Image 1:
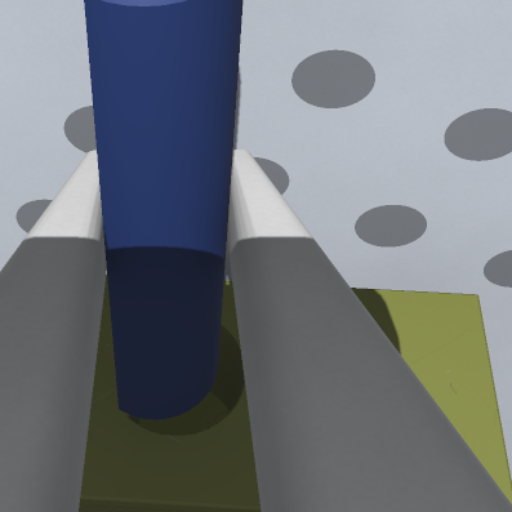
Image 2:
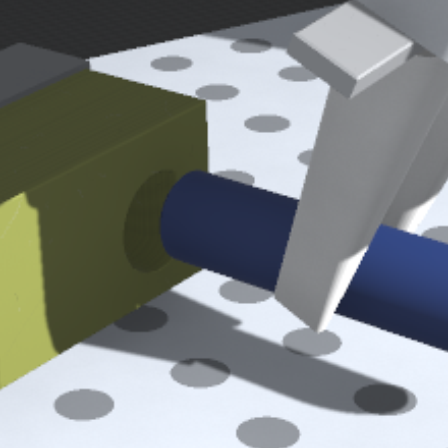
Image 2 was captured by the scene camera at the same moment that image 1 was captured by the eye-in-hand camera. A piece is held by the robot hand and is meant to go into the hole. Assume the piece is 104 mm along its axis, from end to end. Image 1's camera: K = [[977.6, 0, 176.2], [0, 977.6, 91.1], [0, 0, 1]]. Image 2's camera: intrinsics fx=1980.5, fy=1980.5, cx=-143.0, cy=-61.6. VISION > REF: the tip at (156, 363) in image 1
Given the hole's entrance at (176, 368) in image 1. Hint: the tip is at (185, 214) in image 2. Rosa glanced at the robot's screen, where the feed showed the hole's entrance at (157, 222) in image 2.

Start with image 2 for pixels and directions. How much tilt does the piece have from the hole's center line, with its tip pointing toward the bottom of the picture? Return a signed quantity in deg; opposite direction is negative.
0.0
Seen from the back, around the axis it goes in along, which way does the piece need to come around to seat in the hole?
Clockwise
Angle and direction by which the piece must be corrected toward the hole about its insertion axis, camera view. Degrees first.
4.0° clockwise
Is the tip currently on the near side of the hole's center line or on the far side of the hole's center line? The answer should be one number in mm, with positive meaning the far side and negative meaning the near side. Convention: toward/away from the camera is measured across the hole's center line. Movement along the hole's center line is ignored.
1.9
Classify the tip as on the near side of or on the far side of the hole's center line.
Far side
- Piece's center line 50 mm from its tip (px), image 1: (152, 206)
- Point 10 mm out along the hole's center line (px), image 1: (176, 342)
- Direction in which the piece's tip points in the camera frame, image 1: [0.00, 0.70, 0.72]
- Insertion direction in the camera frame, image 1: [0.00, 0.70, 0.72]
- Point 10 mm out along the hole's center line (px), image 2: (187, 232)
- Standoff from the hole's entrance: 6.4 mm
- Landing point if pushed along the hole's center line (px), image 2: (166, 207)
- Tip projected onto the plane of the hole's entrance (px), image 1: (156, 379)
